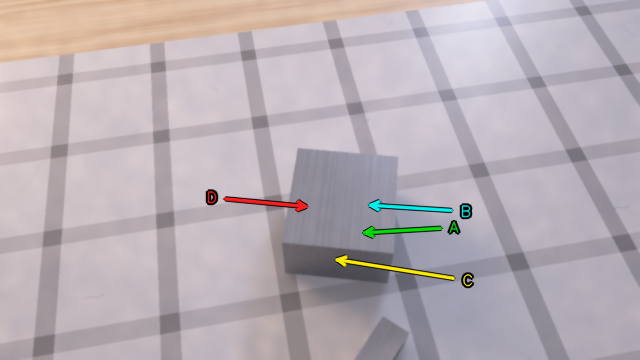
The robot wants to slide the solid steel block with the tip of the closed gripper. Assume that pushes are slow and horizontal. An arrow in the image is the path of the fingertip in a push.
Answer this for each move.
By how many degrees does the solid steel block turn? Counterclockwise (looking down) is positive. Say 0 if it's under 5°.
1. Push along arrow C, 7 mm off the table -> -36
